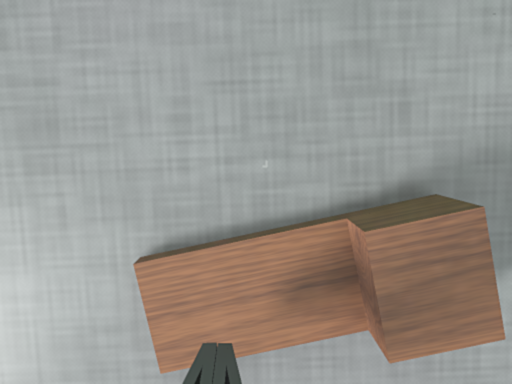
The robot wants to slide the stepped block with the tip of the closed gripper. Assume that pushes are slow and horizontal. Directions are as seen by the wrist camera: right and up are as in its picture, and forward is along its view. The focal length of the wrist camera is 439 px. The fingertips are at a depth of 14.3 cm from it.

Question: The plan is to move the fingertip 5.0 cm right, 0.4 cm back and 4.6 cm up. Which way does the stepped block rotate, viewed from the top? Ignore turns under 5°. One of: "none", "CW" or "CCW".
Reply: CW
